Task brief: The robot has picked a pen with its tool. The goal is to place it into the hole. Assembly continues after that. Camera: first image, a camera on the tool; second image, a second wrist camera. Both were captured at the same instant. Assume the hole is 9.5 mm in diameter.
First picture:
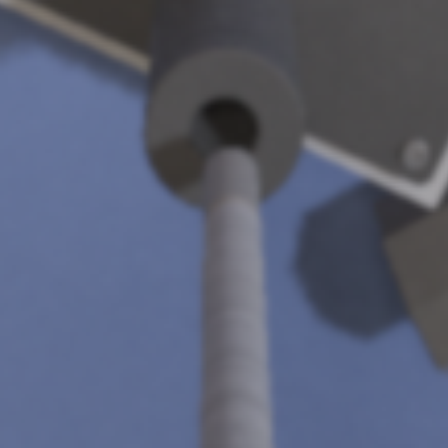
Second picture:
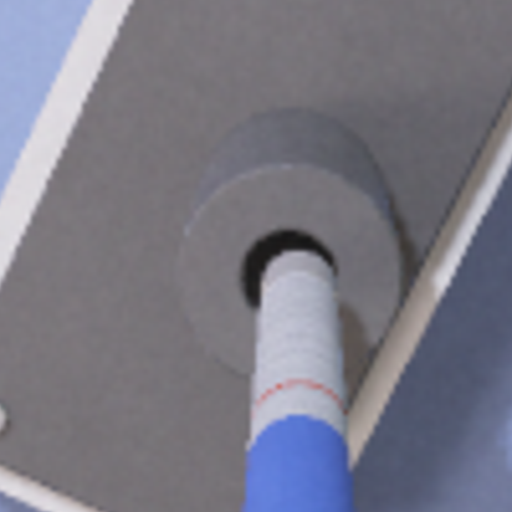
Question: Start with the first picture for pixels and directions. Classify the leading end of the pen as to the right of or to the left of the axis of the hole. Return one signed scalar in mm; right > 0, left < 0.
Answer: 1
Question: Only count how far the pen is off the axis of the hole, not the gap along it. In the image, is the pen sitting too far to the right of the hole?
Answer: Yes
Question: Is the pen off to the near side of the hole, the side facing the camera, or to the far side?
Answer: far
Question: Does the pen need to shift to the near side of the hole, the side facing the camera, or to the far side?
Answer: near
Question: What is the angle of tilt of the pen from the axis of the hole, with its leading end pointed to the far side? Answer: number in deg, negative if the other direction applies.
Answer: 0
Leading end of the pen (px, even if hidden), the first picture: [230, 171]
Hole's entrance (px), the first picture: [224, 132]
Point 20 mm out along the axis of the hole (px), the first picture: [225, 224]
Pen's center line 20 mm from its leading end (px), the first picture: [232, 272]
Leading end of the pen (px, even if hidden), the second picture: [299, 285]
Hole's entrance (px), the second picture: [289, 278]
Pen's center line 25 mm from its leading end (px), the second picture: [299, 342]
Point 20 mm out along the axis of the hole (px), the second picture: [289, 321]
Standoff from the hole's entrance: 7 mm
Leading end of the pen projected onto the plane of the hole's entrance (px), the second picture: [299, 270]
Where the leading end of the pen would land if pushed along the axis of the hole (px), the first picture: [229, 139]
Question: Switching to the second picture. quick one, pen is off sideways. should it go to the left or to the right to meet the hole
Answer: to the left
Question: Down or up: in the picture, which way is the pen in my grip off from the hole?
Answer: up
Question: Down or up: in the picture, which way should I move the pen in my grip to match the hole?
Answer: down
